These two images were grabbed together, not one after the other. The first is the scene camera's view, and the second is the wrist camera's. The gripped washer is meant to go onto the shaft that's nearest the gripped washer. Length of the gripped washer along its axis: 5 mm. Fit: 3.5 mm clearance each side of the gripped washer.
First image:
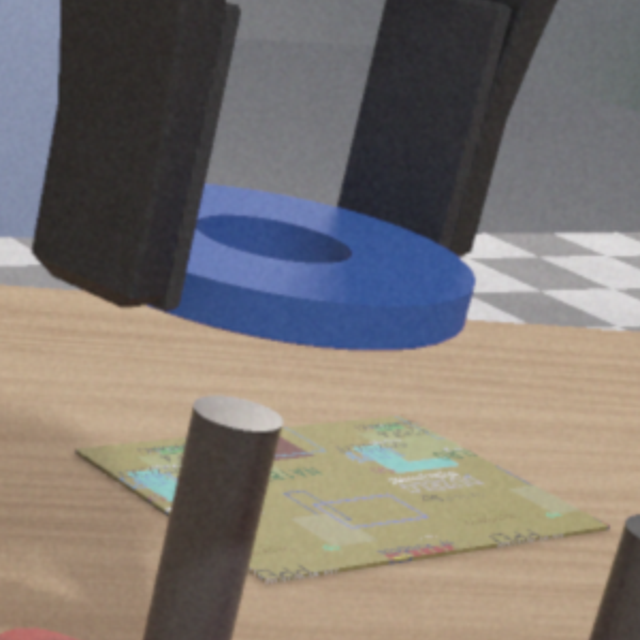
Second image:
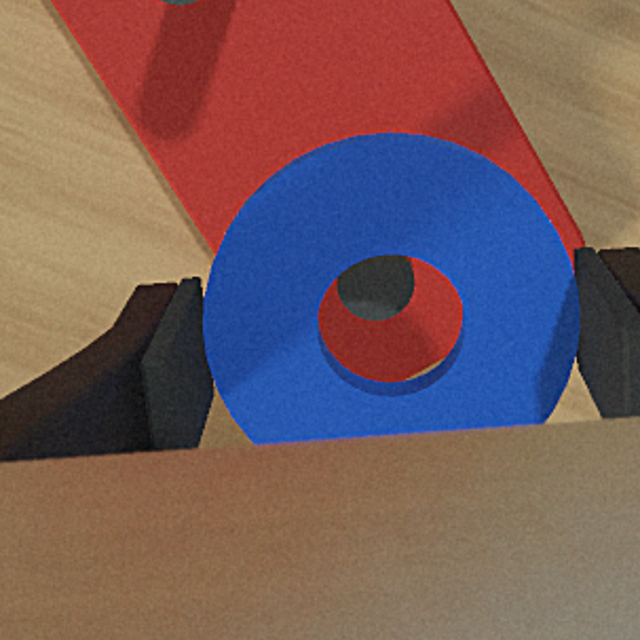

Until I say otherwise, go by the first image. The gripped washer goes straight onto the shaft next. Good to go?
Yes. It's lined up and straight, so push it straight on.

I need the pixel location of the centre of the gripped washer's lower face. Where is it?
(263, 281)

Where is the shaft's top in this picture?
(238, 412)

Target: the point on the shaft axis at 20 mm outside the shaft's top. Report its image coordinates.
(275, 248)

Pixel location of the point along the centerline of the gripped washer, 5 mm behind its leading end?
(272, 238)

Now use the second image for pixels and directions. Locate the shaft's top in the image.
(375, 283)

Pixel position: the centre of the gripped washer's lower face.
(390, 314)

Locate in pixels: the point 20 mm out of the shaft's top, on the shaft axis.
(377, 328)

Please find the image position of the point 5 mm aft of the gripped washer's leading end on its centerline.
(391, 326)

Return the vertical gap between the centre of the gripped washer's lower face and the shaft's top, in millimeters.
16.5 mm

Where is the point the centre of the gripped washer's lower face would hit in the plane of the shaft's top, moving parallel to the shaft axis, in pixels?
(387, 277)

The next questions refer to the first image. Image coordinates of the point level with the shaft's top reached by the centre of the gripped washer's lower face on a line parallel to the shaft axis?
(232, 416)

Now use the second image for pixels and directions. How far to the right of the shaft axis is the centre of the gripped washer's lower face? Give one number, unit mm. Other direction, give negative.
+1.6

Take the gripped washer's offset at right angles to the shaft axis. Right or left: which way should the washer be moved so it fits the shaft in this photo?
left

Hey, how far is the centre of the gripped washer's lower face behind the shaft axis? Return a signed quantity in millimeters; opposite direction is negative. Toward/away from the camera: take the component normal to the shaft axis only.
-0.6

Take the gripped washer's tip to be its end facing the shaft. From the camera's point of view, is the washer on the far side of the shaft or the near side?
The near side
